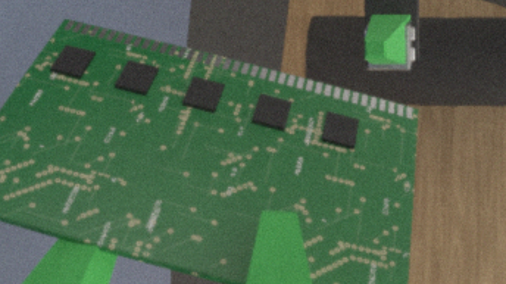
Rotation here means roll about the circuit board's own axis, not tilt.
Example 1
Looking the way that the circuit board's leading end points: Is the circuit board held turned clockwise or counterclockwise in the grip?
Clockwise
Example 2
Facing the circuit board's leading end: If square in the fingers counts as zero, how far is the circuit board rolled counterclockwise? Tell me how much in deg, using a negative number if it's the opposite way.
17
